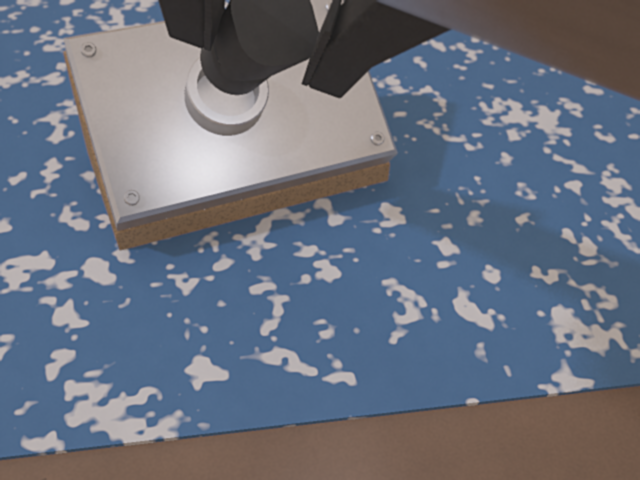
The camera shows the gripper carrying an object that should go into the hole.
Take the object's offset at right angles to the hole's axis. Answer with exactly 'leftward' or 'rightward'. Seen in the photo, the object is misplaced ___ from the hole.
leftward
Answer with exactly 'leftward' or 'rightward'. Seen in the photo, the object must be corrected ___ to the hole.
rightward
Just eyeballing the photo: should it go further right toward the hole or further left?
It should go further right.
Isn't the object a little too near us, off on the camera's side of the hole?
Yes
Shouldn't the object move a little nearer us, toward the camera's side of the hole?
No
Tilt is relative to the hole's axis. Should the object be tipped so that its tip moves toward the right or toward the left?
Its tip should move toward the right.
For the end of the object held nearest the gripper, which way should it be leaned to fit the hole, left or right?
left
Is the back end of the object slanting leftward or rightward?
It slants rightward.
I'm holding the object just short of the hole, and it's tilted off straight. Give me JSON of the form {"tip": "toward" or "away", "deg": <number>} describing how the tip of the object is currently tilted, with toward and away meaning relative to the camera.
{"tip": "away", "deg": 3}
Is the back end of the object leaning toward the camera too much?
Yes
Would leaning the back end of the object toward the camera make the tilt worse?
Yes
